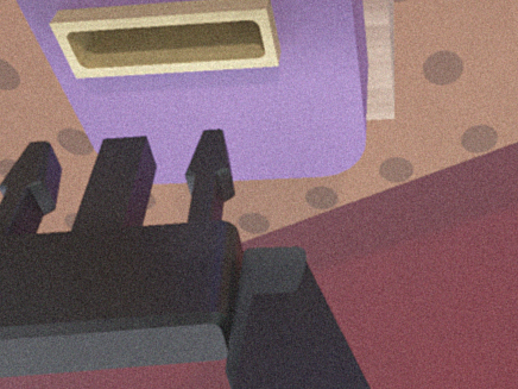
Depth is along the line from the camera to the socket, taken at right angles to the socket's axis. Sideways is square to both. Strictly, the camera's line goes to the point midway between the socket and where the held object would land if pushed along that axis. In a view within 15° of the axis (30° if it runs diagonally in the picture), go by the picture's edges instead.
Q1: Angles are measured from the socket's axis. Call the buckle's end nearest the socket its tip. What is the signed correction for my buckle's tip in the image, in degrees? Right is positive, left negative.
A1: 3°
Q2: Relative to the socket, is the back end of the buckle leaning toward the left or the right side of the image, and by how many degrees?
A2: Toward the right side, 3 degrees
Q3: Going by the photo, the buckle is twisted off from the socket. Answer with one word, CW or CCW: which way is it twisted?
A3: CW
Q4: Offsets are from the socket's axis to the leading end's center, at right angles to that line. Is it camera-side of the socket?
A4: No.
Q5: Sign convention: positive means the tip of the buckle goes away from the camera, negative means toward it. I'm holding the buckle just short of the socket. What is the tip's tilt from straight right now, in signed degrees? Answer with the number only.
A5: 6
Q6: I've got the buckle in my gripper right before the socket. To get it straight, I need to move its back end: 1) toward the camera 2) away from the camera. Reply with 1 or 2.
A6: 2
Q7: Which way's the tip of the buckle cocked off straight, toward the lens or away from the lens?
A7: Away
